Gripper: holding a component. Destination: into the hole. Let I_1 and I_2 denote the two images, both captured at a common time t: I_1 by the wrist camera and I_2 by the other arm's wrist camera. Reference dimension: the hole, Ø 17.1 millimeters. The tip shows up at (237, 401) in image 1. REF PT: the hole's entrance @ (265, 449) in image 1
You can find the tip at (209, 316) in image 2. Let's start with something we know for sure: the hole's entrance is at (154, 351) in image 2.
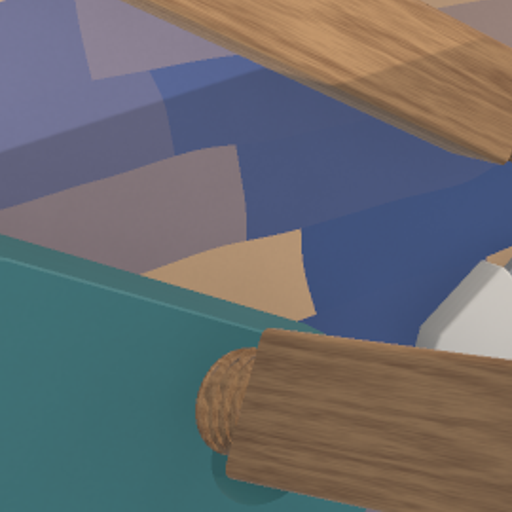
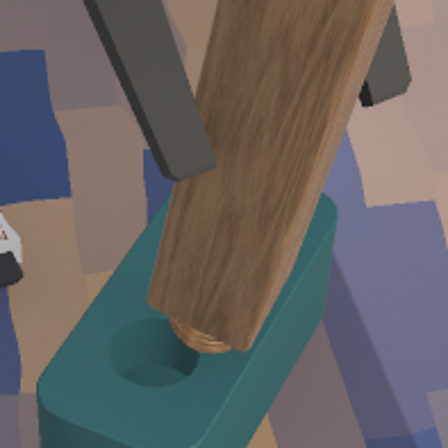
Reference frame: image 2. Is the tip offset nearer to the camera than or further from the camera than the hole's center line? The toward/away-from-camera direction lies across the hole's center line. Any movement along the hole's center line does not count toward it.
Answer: further

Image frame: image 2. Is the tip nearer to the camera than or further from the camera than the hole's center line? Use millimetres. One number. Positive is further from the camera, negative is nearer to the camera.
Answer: 6.0

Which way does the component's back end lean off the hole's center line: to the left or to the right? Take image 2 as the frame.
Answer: right

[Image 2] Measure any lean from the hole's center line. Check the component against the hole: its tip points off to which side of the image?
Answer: Left

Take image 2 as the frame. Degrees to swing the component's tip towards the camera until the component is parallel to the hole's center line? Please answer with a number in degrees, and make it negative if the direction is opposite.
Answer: 17

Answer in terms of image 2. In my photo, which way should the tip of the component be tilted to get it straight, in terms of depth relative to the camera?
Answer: Toward the camera

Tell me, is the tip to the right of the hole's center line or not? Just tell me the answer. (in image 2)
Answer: yes

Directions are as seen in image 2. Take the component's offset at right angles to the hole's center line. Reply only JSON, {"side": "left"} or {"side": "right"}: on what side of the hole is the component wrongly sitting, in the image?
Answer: {"side": "right"}

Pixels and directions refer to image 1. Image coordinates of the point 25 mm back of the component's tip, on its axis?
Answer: (355, 421)

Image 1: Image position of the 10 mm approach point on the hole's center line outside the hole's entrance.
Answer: (293, 470)

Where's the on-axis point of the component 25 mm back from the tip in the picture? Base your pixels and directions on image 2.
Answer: (229, 253)

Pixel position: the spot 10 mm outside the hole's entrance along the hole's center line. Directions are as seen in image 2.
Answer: (155, 315)

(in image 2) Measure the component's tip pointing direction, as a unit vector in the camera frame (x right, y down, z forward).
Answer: [-0.07, 0.35, 0.93]

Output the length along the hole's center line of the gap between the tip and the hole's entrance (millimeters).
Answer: 3.8 mm

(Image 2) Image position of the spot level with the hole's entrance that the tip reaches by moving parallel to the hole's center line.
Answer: (208, 330)

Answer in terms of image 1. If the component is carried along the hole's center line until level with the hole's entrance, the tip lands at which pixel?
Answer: (227, 393)
